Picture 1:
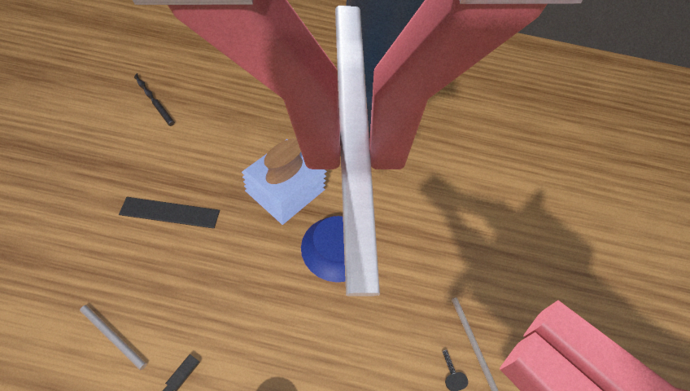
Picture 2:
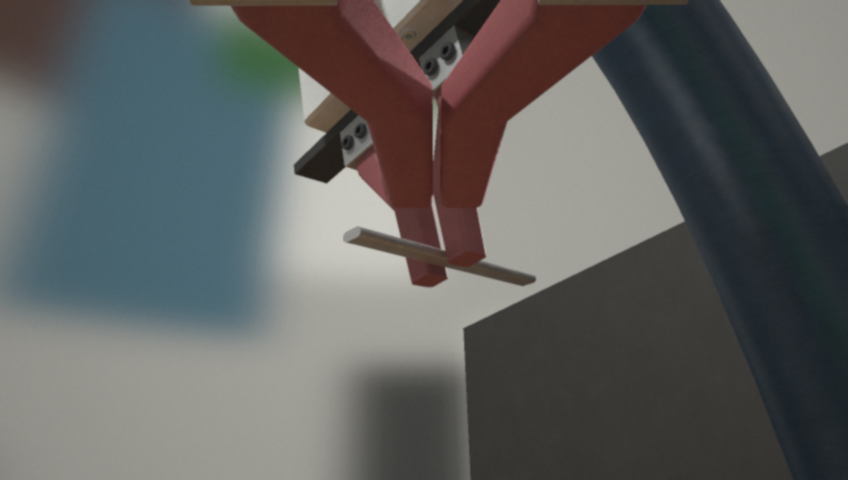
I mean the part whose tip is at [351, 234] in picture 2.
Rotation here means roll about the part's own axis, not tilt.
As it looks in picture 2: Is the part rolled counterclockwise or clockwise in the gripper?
clockwise
